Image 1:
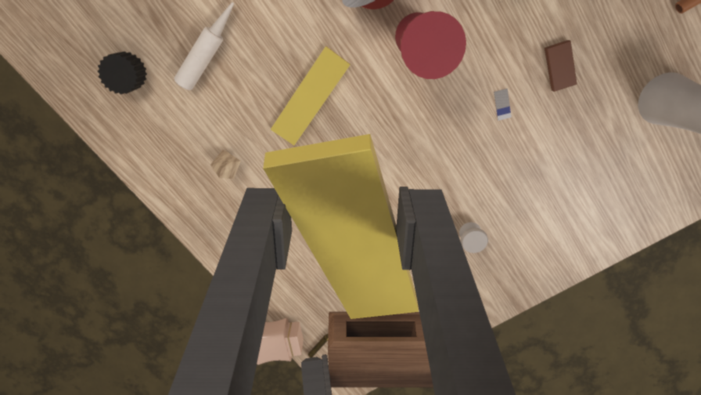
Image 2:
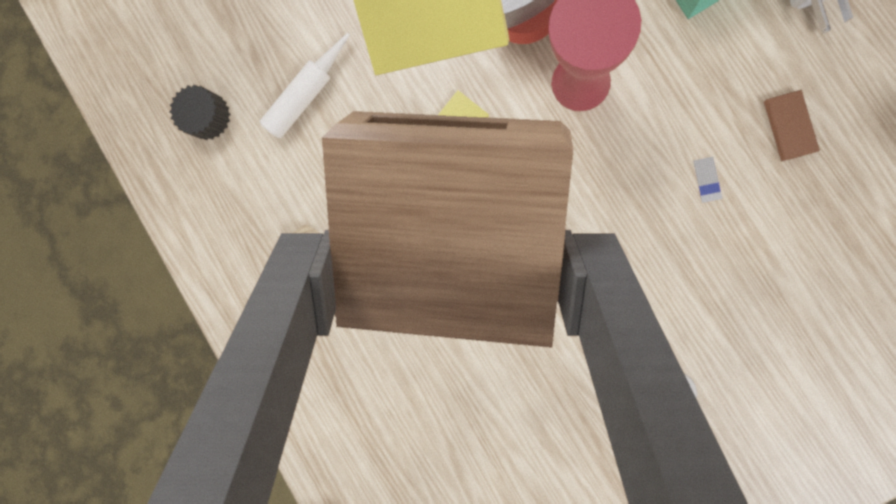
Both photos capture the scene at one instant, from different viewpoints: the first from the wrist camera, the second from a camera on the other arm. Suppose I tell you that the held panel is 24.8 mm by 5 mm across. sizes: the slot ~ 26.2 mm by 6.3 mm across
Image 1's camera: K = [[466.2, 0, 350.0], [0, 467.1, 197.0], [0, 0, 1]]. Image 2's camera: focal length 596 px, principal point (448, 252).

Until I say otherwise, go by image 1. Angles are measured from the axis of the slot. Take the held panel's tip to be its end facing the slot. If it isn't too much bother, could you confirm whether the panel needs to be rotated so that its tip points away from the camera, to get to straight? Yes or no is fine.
No
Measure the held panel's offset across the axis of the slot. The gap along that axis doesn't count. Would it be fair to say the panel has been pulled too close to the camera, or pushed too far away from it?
pushed
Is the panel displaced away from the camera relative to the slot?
Yes
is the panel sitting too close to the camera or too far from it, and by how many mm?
too far from the camera, 2.4 mm
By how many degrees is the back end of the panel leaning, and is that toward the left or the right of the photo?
14°, toward the left.
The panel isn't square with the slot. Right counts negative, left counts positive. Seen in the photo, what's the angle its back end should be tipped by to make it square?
-14°
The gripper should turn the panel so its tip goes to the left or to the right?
So the tip goes to the left.
